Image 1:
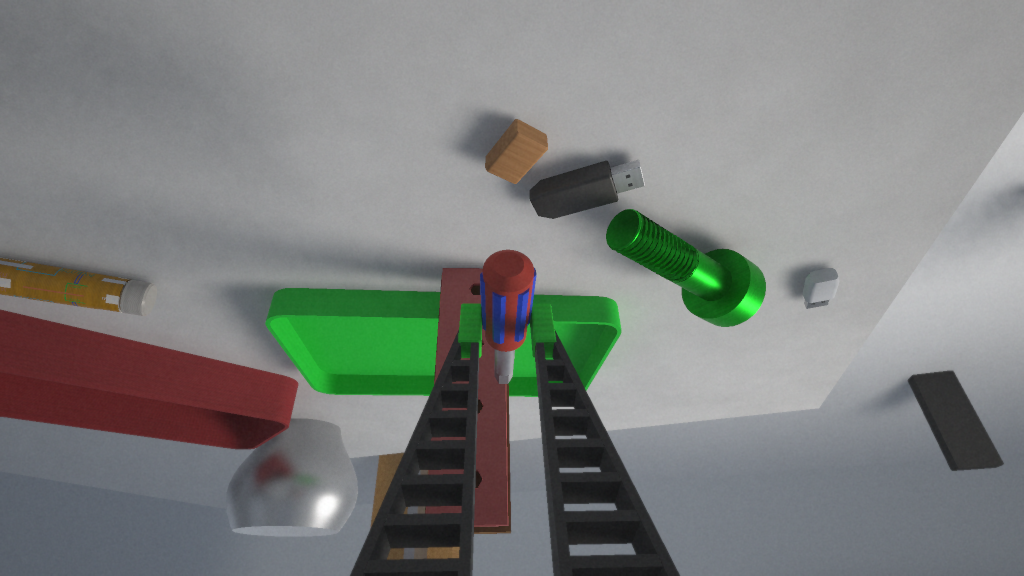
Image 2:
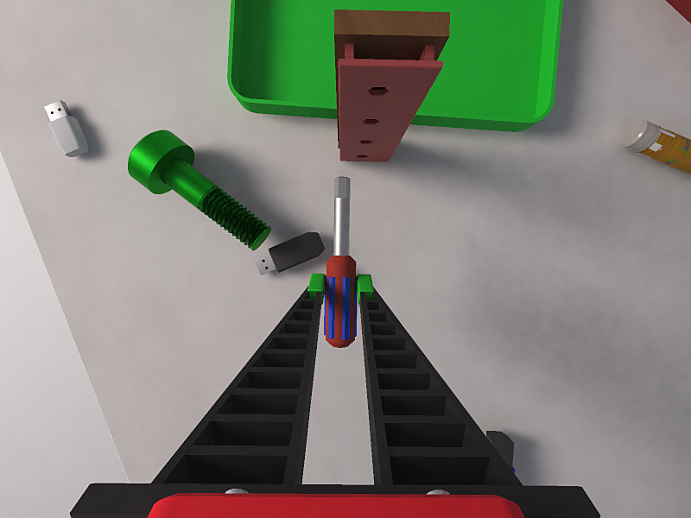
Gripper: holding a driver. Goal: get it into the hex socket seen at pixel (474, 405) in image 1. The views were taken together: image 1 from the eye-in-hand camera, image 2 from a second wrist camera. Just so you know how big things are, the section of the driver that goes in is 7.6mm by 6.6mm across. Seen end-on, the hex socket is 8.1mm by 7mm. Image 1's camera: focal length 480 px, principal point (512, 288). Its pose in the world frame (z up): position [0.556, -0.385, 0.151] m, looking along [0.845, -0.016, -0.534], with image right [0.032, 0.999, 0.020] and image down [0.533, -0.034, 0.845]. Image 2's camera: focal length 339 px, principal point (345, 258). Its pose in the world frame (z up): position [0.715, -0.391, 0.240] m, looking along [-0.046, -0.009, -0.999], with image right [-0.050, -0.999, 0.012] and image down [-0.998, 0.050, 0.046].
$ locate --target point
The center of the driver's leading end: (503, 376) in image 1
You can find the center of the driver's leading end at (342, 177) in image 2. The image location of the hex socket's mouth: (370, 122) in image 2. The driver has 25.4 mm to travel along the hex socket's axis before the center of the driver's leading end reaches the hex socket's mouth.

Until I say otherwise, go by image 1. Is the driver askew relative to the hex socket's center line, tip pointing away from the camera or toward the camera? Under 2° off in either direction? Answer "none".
none
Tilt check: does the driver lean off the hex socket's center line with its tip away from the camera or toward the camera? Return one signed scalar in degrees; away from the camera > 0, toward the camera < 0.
0
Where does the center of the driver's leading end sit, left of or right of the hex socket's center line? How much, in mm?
right, 13.0 mm
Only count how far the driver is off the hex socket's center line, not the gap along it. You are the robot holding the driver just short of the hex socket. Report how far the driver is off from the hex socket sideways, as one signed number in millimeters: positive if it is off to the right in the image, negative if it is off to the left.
+13.0 mm
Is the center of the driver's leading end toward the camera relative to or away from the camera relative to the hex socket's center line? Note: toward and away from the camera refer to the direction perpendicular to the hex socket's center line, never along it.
away
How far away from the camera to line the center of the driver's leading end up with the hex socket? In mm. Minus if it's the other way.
-3.5
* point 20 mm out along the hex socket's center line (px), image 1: (473, 390)
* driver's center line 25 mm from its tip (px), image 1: (504, 351)
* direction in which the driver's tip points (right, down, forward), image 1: [-0.03, 0.53, 0.84]
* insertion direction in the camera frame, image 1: [-0.03, 0.53, 0.84]
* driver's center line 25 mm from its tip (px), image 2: (341, 229)
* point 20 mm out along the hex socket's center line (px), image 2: (369, 165)
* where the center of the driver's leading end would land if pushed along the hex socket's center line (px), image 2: (343, 124)
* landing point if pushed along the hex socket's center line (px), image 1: (502, 397)
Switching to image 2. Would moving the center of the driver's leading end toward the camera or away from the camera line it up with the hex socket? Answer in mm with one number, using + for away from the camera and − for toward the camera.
-3.4
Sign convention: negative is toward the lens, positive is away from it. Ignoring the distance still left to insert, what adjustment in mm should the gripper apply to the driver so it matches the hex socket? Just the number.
-3.4
